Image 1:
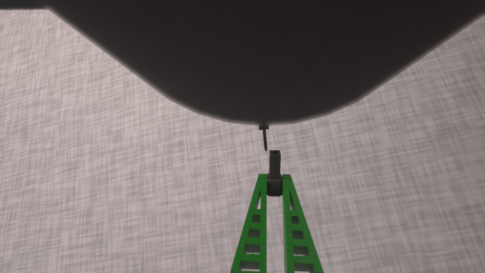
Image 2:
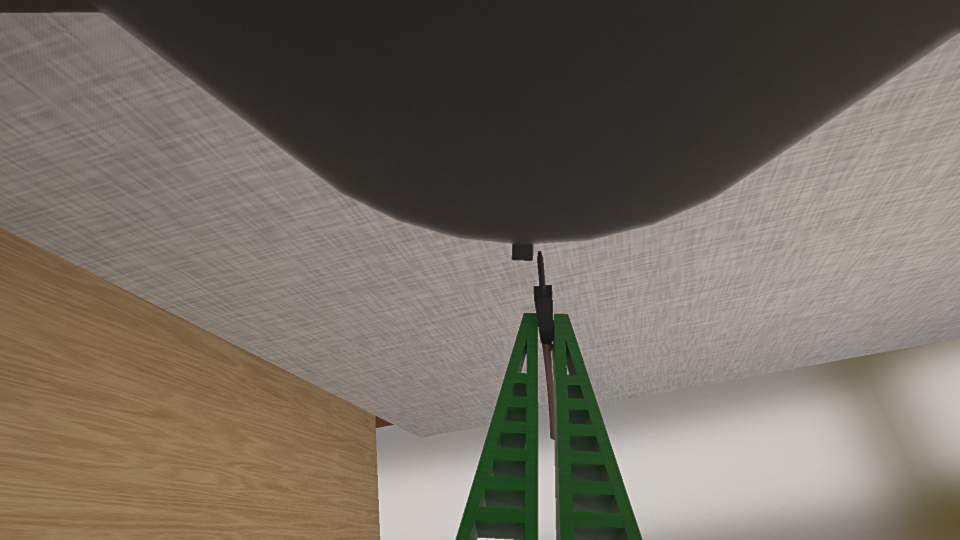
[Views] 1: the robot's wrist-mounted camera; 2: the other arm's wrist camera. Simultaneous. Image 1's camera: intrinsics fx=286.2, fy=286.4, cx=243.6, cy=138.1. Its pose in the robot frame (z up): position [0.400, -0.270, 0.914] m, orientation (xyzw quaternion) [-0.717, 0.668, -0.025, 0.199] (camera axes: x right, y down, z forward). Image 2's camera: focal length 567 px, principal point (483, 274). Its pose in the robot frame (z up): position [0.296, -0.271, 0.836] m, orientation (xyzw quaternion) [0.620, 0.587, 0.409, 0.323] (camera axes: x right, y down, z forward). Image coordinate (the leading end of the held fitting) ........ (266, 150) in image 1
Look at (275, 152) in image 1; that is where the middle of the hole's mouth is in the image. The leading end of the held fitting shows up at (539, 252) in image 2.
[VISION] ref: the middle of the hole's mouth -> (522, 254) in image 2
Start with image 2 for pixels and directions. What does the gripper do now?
Tilt the held fitting's rear end 6 degrees left, pivoting on its tip. Shift the held fitting 5 mm left and 2 mm closer to the camera. Then slide it straight in.
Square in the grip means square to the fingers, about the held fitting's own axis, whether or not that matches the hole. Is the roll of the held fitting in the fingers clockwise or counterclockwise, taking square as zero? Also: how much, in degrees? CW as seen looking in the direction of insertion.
Can't tell exactly from this view: somewhere between 24 degrees clockwise and 8 degrees counterclockwise. A closer look or another angle would help.
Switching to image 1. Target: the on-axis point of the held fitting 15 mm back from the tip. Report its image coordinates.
(263, 125)
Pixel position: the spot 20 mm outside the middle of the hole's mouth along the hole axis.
(276, 118)
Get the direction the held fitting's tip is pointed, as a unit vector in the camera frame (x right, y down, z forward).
[0.11, 0.96, 0.27]
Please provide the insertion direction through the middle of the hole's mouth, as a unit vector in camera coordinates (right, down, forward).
[0.00, 0.96, 0.28]
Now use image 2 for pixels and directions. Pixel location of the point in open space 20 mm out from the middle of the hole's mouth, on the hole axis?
(521, 311)
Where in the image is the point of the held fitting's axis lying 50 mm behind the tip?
(550, 382)
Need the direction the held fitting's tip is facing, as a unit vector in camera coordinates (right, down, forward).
[-0.12, -0.88, -0.46]
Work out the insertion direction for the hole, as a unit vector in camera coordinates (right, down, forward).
[-0.01, -0.88, -0.47]
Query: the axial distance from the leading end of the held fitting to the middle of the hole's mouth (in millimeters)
0 mm
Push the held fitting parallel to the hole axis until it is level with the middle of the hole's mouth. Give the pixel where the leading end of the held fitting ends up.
(539, 252)
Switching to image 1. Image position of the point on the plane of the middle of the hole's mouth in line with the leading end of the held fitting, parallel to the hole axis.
(266, 151)
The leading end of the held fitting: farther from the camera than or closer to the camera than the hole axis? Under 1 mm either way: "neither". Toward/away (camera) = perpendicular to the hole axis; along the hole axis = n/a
farther
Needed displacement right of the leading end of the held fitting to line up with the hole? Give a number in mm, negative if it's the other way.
5
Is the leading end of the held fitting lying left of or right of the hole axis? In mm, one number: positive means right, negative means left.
-5
